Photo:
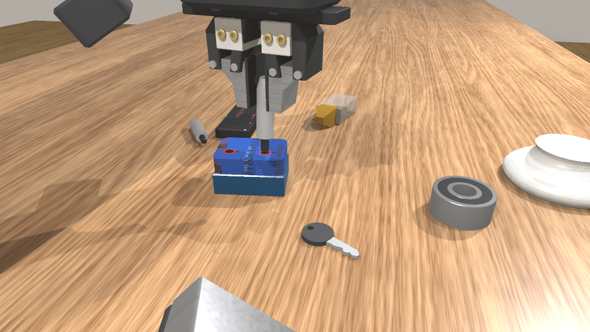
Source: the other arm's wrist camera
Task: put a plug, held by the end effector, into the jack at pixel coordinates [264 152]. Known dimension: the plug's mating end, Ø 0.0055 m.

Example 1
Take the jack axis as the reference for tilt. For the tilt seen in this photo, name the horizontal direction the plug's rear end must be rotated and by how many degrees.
Left, 3°
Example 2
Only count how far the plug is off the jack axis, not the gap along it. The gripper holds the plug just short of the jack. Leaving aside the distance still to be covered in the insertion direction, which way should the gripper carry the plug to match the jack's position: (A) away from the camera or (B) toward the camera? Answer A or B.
A
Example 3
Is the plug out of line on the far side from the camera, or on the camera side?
On the camera side, 21.4 mm.
